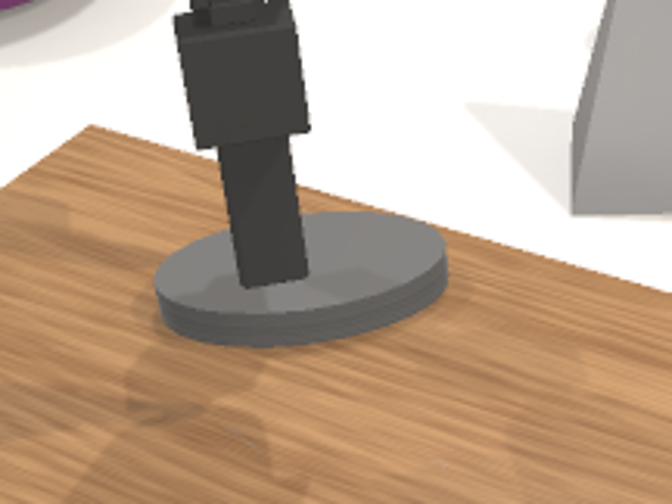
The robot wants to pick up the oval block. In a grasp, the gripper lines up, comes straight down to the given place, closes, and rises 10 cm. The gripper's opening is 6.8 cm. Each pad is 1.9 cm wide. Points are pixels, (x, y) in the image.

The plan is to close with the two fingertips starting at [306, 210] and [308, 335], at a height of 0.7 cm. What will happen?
It's held firmly, and lifts cleanly.
